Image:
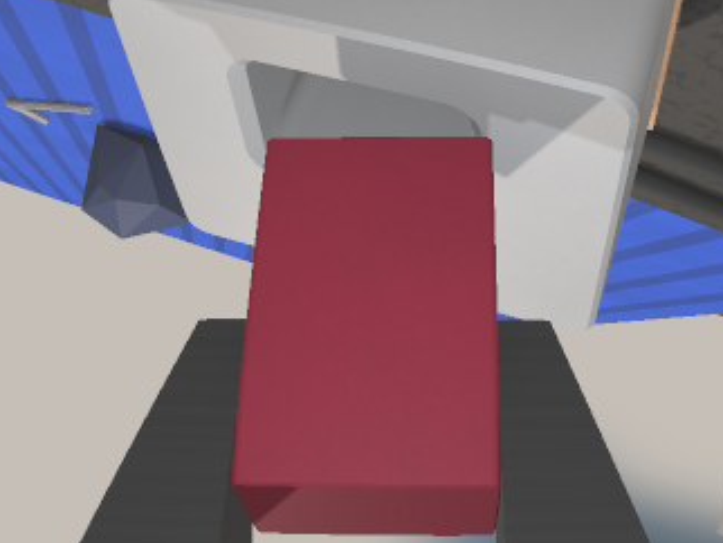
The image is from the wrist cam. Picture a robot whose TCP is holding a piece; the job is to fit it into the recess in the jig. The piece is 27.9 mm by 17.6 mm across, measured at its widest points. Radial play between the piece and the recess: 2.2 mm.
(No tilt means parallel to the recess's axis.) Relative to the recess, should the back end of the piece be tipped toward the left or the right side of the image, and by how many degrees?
Toward the left side, 17.0 degrees
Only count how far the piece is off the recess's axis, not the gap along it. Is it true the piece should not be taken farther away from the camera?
No
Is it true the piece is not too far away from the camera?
Yes
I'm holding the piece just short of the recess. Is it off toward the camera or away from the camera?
It's off toward the camera.
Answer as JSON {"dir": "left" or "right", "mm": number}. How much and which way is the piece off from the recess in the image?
{"dir": "right", "mm": 5.2}
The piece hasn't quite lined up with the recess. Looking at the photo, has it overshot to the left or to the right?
It has overshot to the right.
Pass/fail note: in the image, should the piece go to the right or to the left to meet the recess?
To the left
